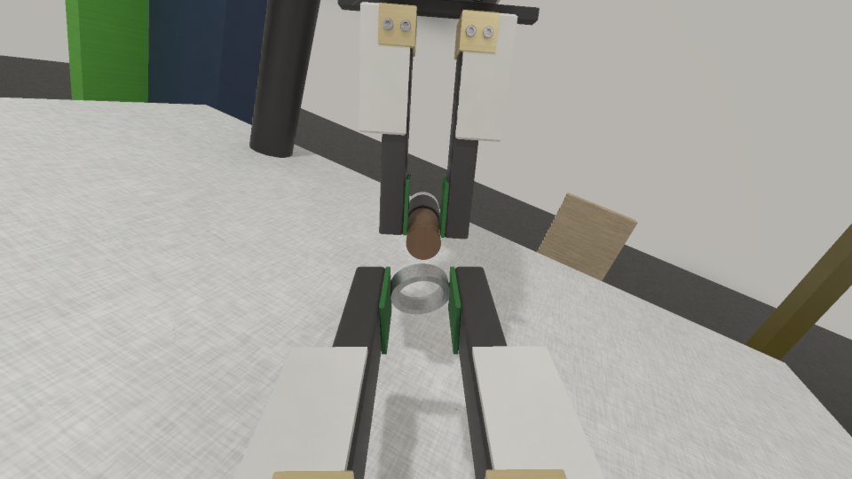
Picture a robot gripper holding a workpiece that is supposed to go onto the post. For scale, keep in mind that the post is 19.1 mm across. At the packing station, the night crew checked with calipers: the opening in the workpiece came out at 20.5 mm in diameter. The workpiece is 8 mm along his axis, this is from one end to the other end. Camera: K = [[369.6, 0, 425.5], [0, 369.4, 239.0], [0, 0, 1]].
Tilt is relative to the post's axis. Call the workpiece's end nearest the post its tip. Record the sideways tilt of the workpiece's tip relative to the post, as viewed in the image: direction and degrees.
Left, 6°

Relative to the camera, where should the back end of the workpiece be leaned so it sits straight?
Toward the camera

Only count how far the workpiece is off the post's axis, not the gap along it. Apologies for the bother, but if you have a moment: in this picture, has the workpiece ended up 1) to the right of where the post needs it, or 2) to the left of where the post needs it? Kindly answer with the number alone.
2

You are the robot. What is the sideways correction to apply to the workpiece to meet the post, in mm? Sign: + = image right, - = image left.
+2.3 mm

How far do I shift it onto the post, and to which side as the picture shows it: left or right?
2.3 mm to the right

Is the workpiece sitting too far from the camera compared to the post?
Yes

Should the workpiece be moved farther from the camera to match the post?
No
